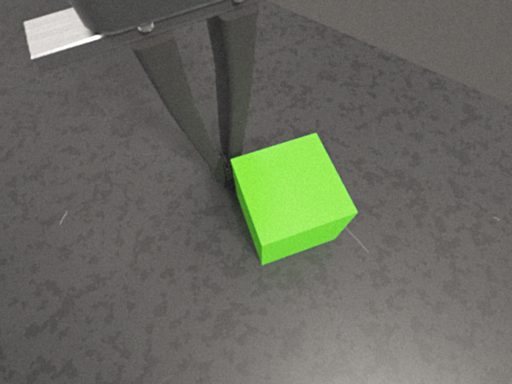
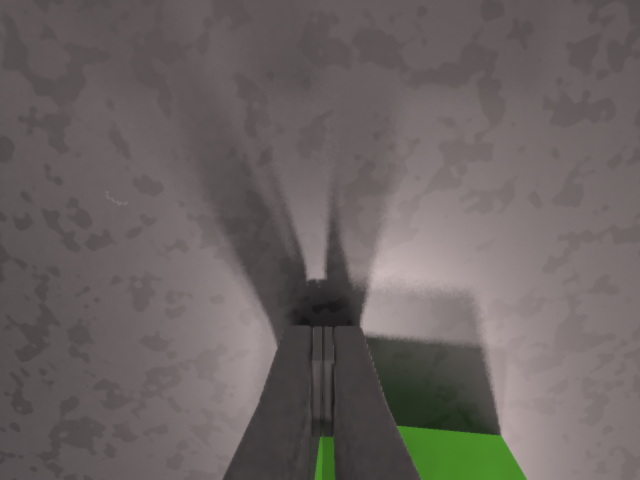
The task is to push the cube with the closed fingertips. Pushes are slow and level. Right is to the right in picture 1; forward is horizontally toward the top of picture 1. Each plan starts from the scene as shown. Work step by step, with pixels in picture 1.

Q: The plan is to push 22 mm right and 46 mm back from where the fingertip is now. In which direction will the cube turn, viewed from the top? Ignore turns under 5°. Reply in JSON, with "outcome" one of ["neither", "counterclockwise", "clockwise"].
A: Center of mass: (287, 202)
Path: (225, 168) to (253, 227)
Looking along the push, its line passes 24 mm right of the center of mass.
Pushing on the right turns it counterclockwise.
Answer: {"outcome": "counterclockwise"}

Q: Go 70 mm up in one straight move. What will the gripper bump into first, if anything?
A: Path of the gripper's tip: (225, 168) to (210, 105)
Height above the table: 5 mm to 75 mm
Nothing is in the way.
Answer: Nothing

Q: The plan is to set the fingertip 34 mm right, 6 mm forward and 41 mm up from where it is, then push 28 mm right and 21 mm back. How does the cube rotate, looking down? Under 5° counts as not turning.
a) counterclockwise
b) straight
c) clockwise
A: Center of mass: (287, 202)
Path: (272, 128) to (318, 156)
Looking along the push, its line passes 29 mm left of the center of mass.
Pushing on the left turns it clockwise.
Answer: c

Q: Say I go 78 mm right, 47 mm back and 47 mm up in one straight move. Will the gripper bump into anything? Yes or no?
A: Path of the gripper's tip: (225, 168) to (356, 201)
Height above the table: 5 mm to 52 mm
After 18 mm, a finger hits the cube at (231, 160).
Answer: Yes

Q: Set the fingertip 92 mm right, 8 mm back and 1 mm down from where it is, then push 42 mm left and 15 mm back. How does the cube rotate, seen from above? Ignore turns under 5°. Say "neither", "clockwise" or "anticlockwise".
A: Center of mass: (287, 202)
Path: (349, 177) to (292, 196)
Looking along the push, its line passes 11 mm right of the center of mass.
Pushing on the right turns it counterclockwise.
Answer: anticlockwise

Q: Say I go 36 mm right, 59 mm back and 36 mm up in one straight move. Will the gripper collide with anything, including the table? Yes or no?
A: Path of the gripper's tip: (225, 168) to (276, 229)
Height above the table: 5 mm to 41 mm
After 15 mm, a finger hits the cube at (234, 180).
Answer: Yes

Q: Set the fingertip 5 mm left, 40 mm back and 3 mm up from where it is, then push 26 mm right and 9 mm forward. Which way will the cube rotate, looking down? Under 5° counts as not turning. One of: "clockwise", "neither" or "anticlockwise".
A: Center of mass: (287, 202)
Path: (214, 218) to (252, 205)
Looking along the push, its line passes 13 mm left of the center of mass.
Pushing on the left turns it clockwise.
Answer: clockwise

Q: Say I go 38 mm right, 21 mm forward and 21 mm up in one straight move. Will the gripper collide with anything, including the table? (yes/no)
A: Path of the gripper's tip: (225, 168) to (276, 127)
Height above the table: 5 mm to 26 mm
Nothing is in the way.
Answer: no
